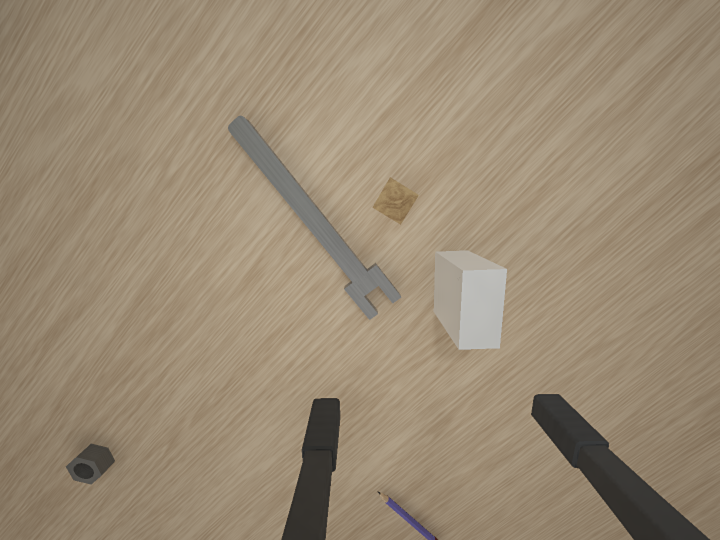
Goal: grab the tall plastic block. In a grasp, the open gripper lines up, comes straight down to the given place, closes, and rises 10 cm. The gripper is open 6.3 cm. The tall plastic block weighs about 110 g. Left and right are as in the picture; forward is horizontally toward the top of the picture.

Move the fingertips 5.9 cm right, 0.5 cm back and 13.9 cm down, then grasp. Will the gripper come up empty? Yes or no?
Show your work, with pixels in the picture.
Open fingertips: [423, 290] and [500, 288]
Their height above the table: 3.1 cm
Way in: clear.
The fingers overlap it by 3.8 cm from their tips.
Width at the pads: 2.8 cm
Once gripped, the pads press on it head-on.
Weight: about 110 g
Center of mass: [463, 294], 0.3 cm horizontally from the middle of where it's gripped
The pads can hold that.
Answer: No

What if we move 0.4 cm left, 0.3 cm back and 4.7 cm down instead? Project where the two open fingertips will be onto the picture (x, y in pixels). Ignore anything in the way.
[338, 345] and [465, 342]

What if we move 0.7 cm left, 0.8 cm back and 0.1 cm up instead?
[319, 432] and [509, 428]

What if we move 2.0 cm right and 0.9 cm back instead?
[401, 429] and [588, 426]
